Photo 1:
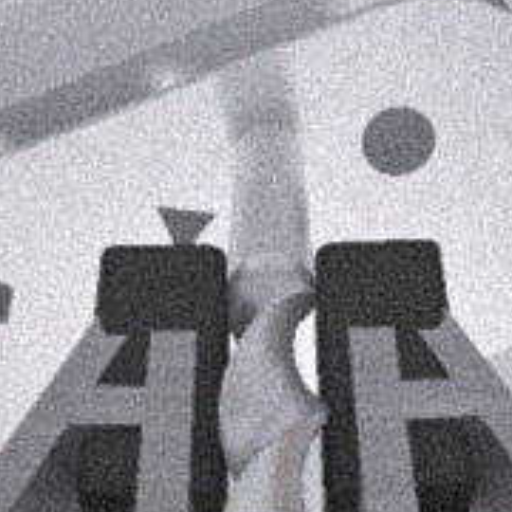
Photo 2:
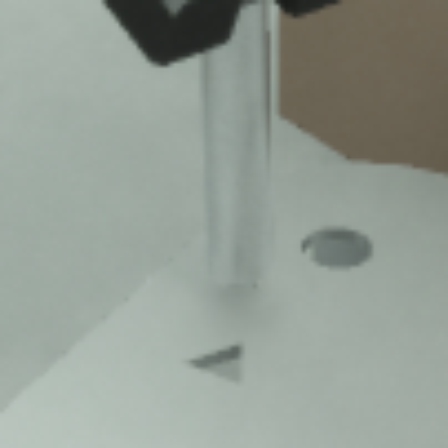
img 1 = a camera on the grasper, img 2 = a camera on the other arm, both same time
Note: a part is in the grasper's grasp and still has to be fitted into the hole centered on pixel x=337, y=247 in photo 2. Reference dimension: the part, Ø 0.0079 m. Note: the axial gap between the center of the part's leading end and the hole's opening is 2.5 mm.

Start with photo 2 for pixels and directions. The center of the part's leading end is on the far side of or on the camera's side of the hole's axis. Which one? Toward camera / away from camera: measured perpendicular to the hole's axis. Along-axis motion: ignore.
camera's side
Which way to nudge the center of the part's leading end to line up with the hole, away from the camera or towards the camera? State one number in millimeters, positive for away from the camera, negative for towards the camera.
10
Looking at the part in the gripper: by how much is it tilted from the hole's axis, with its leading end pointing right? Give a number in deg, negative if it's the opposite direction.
2
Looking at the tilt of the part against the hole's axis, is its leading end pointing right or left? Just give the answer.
right
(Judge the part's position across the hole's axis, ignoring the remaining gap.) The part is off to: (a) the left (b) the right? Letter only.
a
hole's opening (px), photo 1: (398, 141)
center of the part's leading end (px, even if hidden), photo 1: (268, 155)
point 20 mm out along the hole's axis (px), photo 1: (422, 209)
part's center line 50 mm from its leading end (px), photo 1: (273, 368)
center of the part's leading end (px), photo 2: (240, 273)
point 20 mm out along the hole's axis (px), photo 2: (342, 103)
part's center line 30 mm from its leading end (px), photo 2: (234, 44)
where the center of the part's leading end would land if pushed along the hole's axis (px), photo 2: (239, 291)
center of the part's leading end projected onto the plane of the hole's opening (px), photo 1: (268, 147)
